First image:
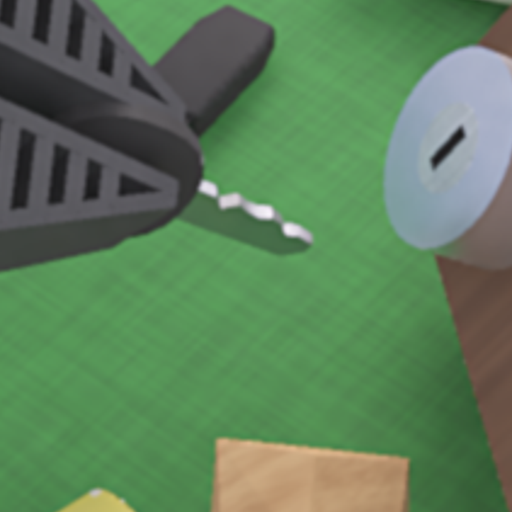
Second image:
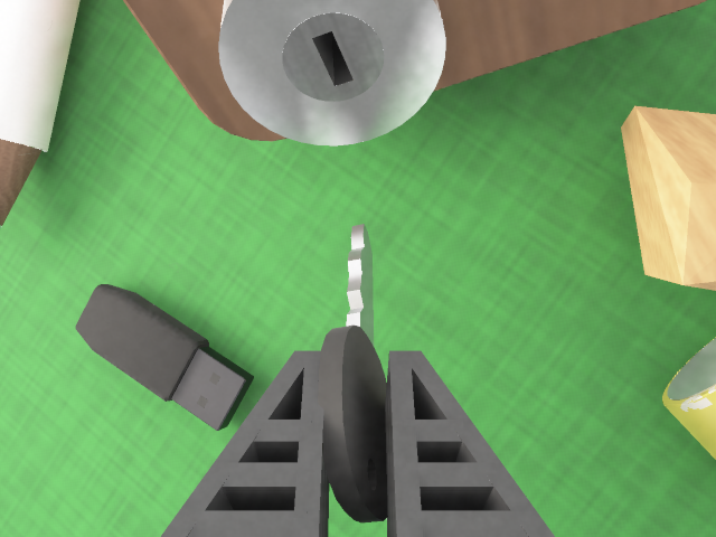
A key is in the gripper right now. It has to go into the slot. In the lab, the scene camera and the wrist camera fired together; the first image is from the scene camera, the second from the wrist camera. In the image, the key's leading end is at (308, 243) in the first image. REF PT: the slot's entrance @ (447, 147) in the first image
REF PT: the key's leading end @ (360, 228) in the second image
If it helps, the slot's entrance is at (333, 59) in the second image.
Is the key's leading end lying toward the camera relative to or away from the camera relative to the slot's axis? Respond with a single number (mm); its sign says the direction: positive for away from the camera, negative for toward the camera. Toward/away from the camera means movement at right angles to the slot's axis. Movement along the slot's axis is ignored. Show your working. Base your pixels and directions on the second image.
The second image: tip at (360, 228), slot at (333, 59)
The first image: tip at (308, 243), slot at (447, 147)
Let g be the gap along the axis, d the offset away from the second image's camera, and s the offset to the right in the second image
s ≈ 2.1 mm
In the second image it looks 27.3 mm out along the axis: 0.56 g + 0.83 d - 0.02 s = 27.3
In the first image it looks 15.1 mm out along the axis: 0.82 g + 0.46 d - 0.34 s = 15.1
Solving: g = 1.3 mm, d = 32.1 mm
So: 32.1
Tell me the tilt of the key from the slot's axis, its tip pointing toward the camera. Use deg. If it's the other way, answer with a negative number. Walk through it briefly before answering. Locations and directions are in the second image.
If it were straight, the key would be seen about 49° from end-on
It's seen about 50° from end-on
Its back end leans 50 - 49 = 1° away from the camera, so its tip points toward the camera
So: 1
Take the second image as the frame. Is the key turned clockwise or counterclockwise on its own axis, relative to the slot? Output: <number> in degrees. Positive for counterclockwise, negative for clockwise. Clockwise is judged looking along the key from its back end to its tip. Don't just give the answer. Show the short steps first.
Across its tip, its midline runs from (354, 230) to (366, 227)
Matched to the slot, that would run from (354, 230) to (365, 227)
So it's rolled about 2° clockwise
So: -2
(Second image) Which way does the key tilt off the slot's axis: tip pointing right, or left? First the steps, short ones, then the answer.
Tip at (360, 228)
30 mm back along its center line: (360, 392)
If it were straight, that would be at (373, 389)
The difference has a component of 12.8 px left
At about 7.14 px/mm, that's 12.8 / 7.14 = 1.8 mm
Its back end leans asin(1.8 / 30) = 3° that way, so its tip points right
So: Right
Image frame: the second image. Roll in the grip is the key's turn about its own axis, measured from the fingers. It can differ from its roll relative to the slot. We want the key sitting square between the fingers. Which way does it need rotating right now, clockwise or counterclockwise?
It needs rotating clockwise, by 18°.
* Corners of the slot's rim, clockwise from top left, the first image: (462, 122), (467, 136), (433, 172), (429, 158)
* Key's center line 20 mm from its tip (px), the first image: (197, 202)
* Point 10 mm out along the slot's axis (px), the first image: (392, 127)
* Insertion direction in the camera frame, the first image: [0.81, 0.19, 0.55]
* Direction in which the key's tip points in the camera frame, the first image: [0.82, 0.24, 0.52]
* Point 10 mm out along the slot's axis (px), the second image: (336, 108)
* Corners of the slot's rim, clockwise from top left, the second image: (311, 38), (331, 30), (353, 80), (334, 86)
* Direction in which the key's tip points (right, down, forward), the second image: [0.00, -0.80, 0.60]
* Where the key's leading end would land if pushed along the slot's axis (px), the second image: (359, 225)
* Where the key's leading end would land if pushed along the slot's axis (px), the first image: (312, 244)
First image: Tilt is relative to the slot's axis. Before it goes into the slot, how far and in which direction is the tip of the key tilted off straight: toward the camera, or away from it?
3° toward the camera
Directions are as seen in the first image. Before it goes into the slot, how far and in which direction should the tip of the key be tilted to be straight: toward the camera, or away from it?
3° away from the camera
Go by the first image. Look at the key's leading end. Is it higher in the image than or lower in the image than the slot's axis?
Lower
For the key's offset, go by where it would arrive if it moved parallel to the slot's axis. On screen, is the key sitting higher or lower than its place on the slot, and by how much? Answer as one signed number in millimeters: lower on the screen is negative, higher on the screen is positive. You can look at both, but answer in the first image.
-19.8 mm
